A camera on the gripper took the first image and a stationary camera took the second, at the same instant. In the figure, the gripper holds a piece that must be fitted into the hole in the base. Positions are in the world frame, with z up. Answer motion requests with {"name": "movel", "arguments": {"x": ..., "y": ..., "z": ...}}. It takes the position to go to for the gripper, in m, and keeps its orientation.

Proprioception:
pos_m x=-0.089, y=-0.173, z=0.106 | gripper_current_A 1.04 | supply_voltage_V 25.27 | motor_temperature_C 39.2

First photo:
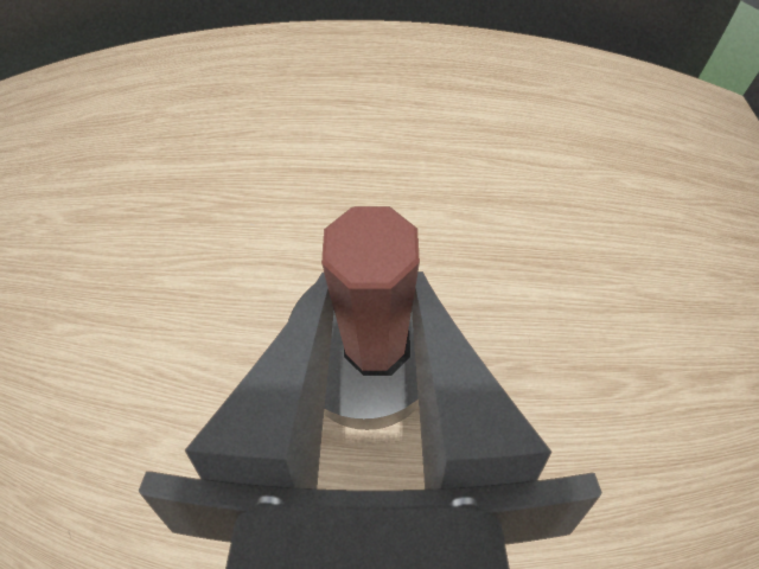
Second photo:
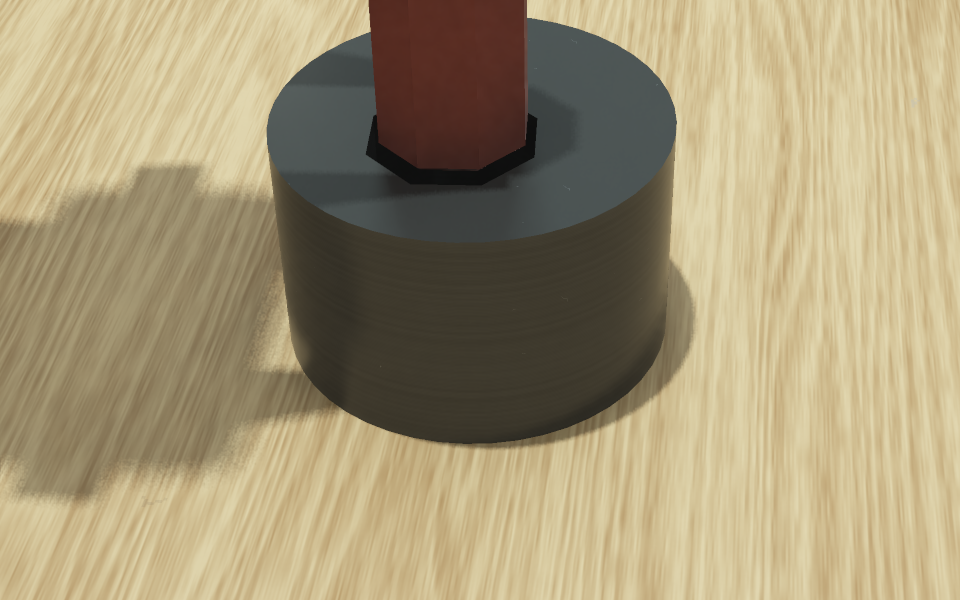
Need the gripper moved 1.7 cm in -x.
{"name": "movel", "arguments": {"x": -0.106, "y": -0.173, "z": 0.106}}

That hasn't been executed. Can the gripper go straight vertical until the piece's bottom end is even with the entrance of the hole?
{"name": "movel", "arguments": {"x": -0.089, "y": -0.173, "z": 0.106}}
